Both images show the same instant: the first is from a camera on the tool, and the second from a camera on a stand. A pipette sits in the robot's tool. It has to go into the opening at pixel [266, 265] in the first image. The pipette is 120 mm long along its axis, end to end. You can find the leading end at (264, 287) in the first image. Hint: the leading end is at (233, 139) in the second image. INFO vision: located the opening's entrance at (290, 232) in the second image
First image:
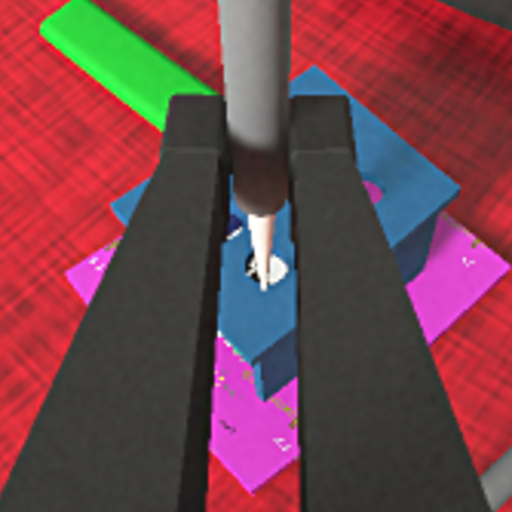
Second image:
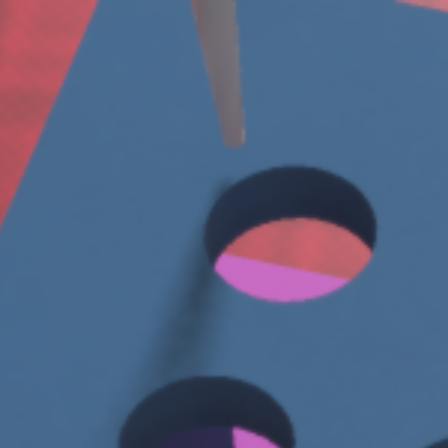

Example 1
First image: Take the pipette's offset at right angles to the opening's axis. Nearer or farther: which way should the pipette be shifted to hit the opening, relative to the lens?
Farther

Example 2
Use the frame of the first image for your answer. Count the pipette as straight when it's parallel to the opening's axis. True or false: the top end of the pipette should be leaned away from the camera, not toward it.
True

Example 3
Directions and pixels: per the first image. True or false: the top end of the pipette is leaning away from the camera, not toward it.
False

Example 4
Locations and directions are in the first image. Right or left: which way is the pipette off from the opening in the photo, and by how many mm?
Left, 0.7 mm

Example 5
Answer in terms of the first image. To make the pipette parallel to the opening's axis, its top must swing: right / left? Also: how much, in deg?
left, 1°
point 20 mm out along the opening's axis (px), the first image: (263, 224)
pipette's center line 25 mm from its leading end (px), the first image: (262, 241)
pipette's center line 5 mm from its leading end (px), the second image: (224, 77)
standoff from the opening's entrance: 0.0016 m
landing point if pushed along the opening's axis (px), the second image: (235, 158)
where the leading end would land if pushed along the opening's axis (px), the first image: (264, 289)
